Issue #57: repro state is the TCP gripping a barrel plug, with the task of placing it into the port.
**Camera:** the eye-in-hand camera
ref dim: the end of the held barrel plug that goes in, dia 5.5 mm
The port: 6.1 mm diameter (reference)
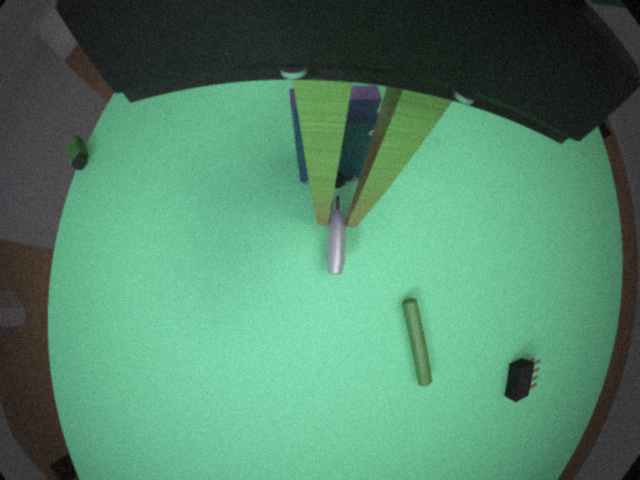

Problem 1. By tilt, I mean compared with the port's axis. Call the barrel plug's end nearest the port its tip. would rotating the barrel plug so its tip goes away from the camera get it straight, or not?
no
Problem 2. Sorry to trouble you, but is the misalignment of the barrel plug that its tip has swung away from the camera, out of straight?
Yes
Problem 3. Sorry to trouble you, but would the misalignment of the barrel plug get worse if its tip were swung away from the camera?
Yes
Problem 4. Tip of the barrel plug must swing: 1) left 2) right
1
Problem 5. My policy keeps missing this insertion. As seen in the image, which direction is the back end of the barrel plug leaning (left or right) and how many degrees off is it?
Left, 7.8 degrees
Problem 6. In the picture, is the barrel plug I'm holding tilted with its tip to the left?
No
